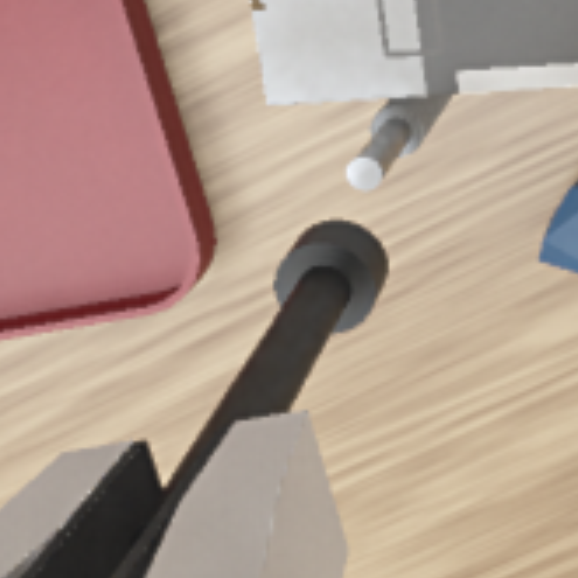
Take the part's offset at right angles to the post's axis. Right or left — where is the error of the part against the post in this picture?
Right

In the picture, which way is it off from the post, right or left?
right

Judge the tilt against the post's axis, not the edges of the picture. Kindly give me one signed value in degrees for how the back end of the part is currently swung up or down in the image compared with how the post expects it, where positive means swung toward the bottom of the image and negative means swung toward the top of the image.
+3°

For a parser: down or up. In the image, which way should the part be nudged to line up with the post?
up
